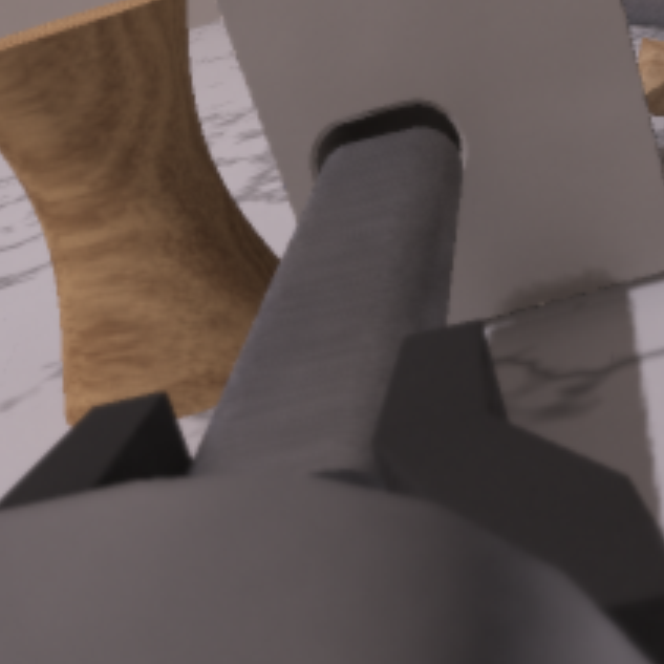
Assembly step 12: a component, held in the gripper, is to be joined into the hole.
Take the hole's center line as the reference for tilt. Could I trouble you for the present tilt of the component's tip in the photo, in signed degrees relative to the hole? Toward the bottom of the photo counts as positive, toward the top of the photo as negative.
-2°
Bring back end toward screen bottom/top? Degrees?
Toward screen top, 2°
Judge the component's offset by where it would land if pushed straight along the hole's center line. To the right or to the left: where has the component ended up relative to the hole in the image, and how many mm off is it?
To the right, 1.4 mm
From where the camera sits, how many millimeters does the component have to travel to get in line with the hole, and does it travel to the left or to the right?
1.4 mm, to the left
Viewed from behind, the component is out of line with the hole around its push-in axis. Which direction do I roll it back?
Counterclockwise
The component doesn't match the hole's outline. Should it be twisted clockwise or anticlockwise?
anticlockwise
